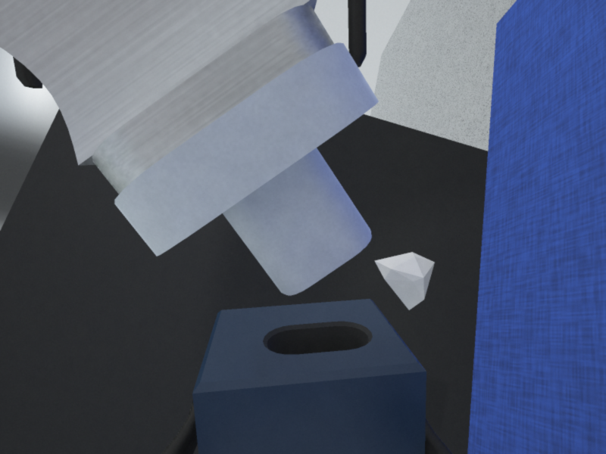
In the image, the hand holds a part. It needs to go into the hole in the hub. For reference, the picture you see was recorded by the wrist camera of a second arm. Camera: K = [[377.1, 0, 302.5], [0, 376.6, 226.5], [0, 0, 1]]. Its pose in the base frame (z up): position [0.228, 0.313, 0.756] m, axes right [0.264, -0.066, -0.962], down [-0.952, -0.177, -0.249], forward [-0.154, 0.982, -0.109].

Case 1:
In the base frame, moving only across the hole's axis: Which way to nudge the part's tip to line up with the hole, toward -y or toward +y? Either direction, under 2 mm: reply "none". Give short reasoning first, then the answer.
Move to the right ≈ -3.2 mm, along [0.30, -0.10, -0.95]
Move further from the camera ≈ 4.1 mm, along [0.03, 0.99, -0.10]
y: -3.2 × -0.1 + 4.1 × 0.99 = 4.4 mm
Answer: +y
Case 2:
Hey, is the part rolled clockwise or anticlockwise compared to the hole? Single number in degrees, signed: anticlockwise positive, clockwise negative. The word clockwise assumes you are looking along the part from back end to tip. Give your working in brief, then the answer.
Across its tip, its midline runs from (285, 292) to (369, 235)
Matched to the hole, that would run from (285, 292) to (369, 234)
So it's rolled about 1° clockwise
Answer: -1
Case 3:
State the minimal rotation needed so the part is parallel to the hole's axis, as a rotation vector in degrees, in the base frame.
[0, 32, 0]
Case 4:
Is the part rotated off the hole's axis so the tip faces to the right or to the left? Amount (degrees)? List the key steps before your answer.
Tip at (327, 263)
50 mm back along its center line: (205, 88)
If it were straight, that would be at (321, 50)
The difference has a component of 116.3 px to the left
At about 4.42 px/mm, that's 116.3 / 4.42 = 26.3 mm
Its back end leans asin(26.3 / 50) = 32° that way, so its tip points to the right
Answer: Right, 32 degrees
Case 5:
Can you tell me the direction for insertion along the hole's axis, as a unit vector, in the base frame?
[-0.95, 0.00, -0.30]
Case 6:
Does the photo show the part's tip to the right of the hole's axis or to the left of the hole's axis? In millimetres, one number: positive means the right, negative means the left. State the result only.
3.2
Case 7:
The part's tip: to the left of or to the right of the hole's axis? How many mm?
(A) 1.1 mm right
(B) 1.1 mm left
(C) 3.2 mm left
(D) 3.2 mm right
D
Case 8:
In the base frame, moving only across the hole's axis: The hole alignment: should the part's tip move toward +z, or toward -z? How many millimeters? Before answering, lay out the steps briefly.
Move to the right ≈ -3.2 mm, along [0.30, -0.10, -0.95]
Move further from the camera ≈ 4.1 mm, along [0.03, 0.99, -0.10]
z: -3.2 × -0.95 + 4.1 × -0.1 = 2.6 mm
Answer: +z, 2.6 mm
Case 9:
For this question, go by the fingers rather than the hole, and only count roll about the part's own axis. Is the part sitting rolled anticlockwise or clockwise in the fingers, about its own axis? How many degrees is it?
Anticlockwise, 12 degrees
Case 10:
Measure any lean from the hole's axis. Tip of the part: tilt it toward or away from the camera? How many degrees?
Toward, 4°
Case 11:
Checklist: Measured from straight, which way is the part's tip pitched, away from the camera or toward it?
The tip is pitched 4° away from the camera.
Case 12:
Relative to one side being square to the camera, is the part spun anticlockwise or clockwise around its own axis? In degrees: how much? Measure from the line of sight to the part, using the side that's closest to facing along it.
Clockwise, 2 degrees
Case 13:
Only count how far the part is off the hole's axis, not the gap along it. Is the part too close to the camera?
Yes.
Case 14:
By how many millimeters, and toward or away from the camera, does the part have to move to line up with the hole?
4.1 mm away from the camera.
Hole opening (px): (317, 336)
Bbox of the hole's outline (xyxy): [267, 322, 368, 352]
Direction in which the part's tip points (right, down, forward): [0.56, 0.81, 0.19]
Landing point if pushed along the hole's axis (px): (330, 343)
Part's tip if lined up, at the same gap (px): (314, 259)
